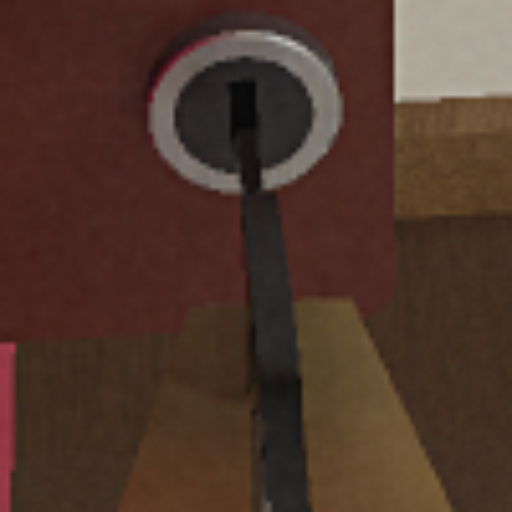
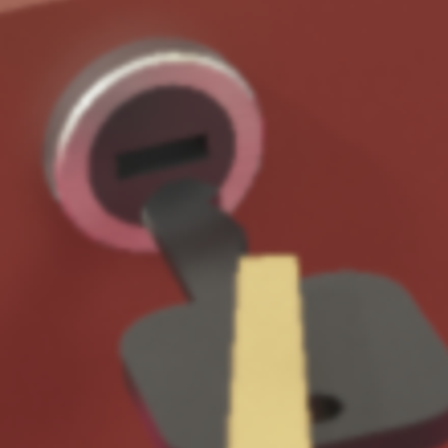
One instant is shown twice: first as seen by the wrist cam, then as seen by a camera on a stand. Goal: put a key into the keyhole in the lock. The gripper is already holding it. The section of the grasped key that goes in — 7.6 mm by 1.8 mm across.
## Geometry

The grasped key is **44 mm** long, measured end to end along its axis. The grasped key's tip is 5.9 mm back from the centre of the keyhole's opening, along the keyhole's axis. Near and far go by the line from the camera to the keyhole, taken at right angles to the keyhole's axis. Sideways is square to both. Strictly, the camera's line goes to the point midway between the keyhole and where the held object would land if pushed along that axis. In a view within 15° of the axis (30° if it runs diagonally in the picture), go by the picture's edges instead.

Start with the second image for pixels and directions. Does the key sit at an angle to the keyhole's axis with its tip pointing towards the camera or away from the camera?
Away
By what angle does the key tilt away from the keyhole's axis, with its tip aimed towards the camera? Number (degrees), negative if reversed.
-3
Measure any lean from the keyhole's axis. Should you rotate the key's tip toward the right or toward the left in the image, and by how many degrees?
Toward the left, 3°
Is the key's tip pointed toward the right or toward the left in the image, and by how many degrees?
Toward the right, 3°
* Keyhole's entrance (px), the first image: (243, 116)
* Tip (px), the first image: (246, 148)
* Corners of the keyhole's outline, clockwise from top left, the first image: (228, 81), (255, 79), (259, 151), (232, 153)
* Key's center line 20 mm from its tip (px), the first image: (262, 281)
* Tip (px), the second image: (177, 189)
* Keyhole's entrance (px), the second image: (162, 156)
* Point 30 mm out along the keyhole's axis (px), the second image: (291, 325)
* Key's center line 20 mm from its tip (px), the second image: (244, 302)
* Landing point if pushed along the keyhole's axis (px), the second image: (154, 158)
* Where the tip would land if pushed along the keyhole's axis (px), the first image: (243, 110)
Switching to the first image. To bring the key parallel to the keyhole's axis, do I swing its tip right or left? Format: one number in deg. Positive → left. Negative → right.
-1
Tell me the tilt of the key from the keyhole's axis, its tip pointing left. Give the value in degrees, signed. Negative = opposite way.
1
